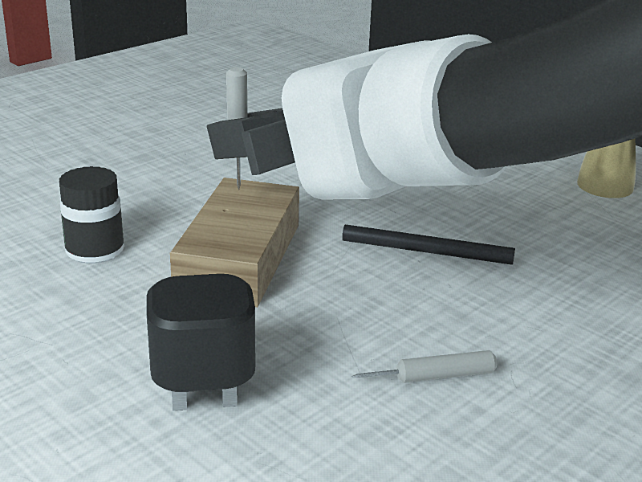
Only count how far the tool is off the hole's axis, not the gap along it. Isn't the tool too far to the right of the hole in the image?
Yes
